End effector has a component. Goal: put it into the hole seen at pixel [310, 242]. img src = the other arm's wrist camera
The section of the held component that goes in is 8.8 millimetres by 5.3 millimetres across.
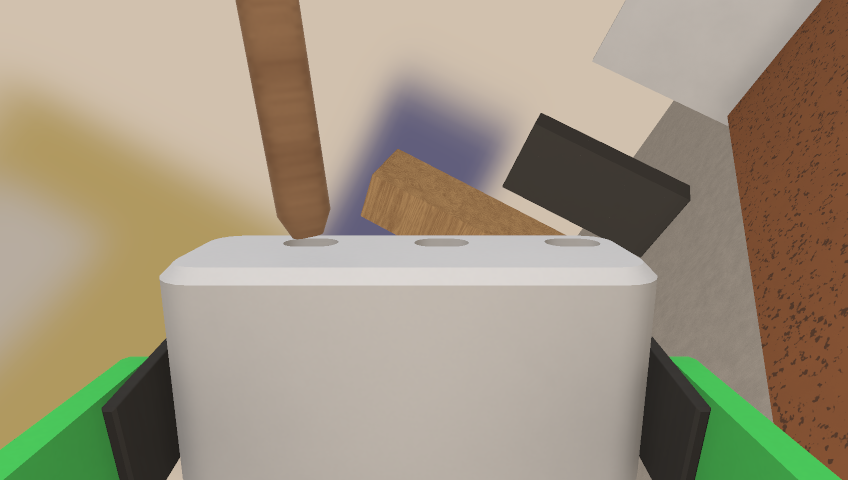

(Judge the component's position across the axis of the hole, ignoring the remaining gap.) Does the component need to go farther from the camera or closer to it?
Farther from the camera, by 13.4 mm.
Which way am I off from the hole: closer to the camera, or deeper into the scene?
Closer to the camera.
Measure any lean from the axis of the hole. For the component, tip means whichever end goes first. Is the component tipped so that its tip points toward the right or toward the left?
Its tip points toward the right.
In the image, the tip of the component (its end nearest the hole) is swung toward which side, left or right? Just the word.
right
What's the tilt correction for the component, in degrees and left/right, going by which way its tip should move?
6° left
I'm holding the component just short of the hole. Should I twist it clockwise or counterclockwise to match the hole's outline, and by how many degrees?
Clockwise, 21 degrees.
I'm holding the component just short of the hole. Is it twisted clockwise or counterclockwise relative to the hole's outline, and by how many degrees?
Counterclockwise, 21 degrees.
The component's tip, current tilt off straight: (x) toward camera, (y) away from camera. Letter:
y
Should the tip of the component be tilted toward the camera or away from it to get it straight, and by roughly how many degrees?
Toward the camera, 7°
